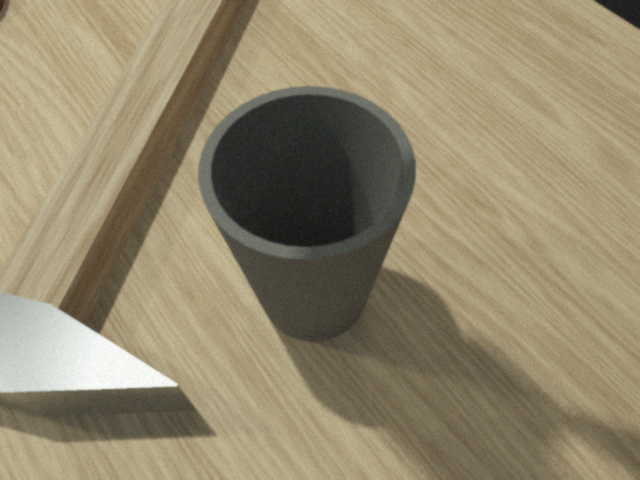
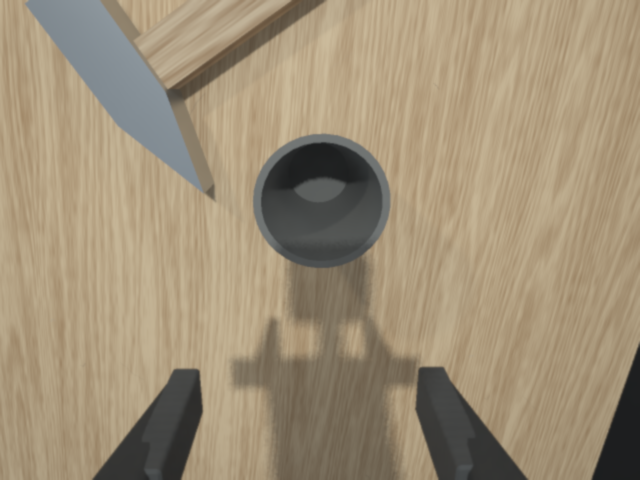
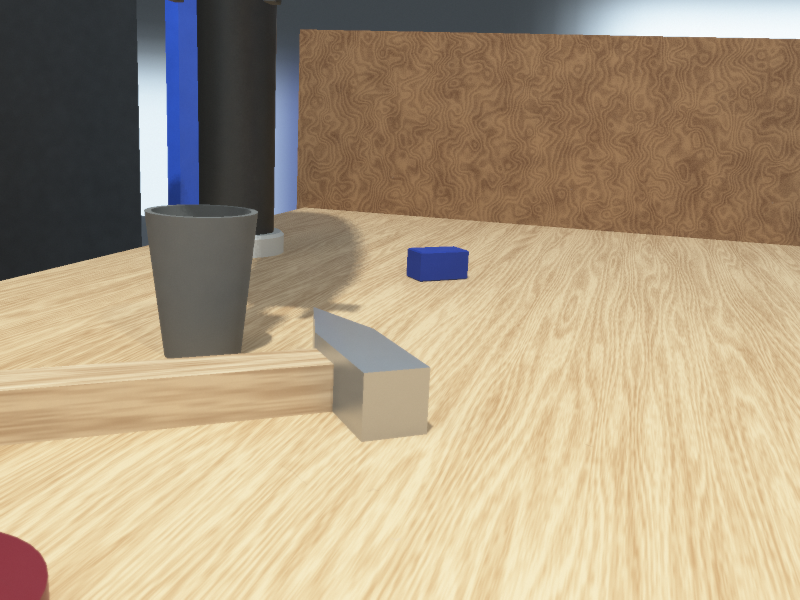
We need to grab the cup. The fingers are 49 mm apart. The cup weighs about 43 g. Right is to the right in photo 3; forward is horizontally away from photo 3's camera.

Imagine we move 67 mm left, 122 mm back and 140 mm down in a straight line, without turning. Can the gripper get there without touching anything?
Yes
